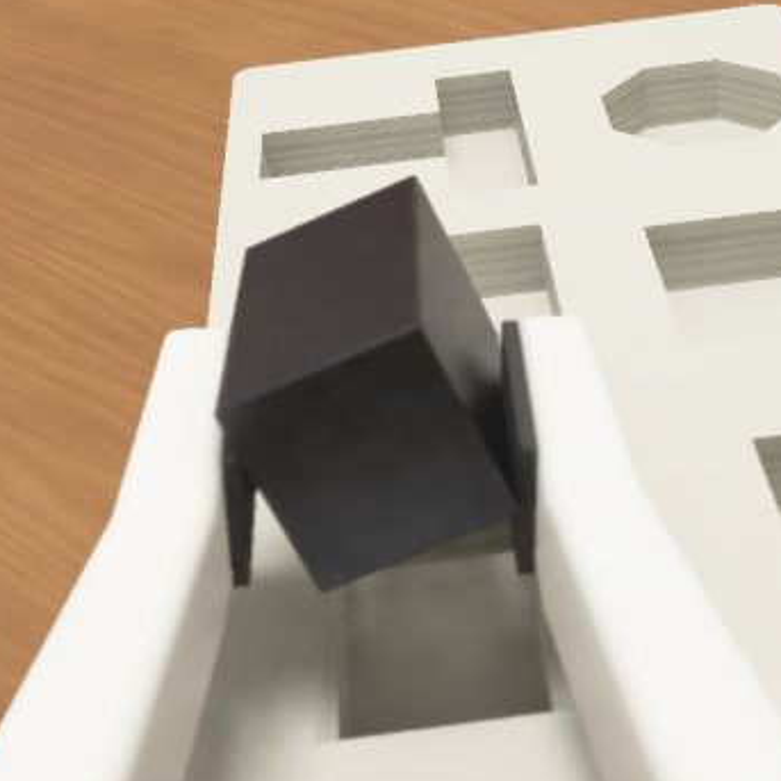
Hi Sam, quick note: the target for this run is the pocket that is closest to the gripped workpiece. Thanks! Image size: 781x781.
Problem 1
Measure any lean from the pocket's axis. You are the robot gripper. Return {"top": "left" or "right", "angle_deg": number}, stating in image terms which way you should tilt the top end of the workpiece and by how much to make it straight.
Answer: {"top": "right", "angle_deg": 18}

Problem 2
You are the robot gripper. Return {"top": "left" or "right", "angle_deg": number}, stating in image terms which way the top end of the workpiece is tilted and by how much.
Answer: {"top": "left", "angle_deg": 18}

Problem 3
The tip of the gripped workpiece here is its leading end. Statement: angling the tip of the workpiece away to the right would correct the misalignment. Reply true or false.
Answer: false

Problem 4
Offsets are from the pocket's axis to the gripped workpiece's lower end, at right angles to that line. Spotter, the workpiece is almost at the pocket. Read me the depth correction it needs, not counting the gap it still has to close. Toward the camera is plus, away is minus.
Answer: +1.1 mm

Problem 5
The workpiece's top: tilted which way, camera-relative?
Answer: Away from the camera.

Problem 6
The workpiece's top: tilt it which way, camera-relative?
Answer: Toward the camera.
